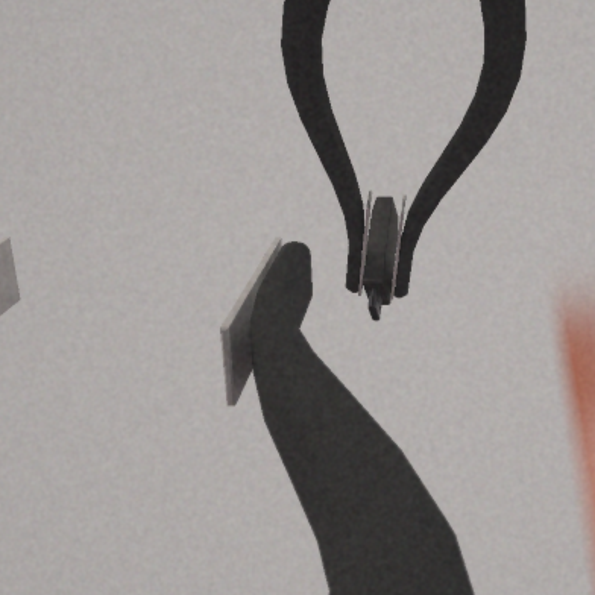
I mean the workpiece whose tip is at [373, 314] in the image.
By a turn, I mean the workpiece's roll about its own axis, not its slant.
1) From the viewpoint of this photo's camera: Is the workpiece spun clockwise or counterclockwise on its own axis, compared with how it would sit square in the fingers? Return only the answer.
counterclockwise

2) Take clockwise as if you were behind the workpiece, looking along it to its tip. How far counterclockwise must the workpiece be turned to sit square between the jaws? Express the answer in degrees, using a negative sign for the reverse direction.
15

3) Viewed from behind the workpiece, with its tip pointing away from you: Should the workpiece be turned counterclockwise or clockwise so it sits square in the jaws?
counterclockwise
